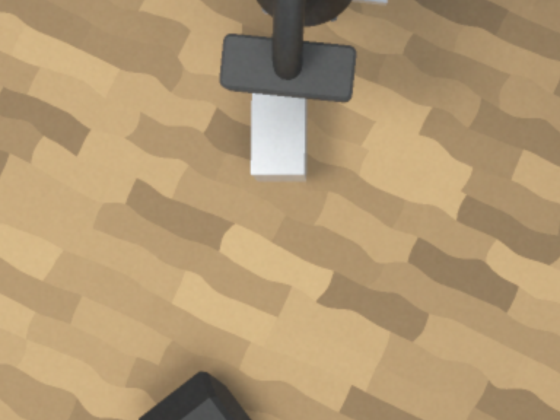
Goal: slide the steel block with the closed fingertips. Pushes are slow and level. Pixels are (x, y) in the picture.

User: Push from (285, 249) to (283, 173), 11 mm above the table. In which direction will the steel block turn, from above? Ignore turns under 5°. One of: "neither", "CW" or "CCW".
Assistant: neither
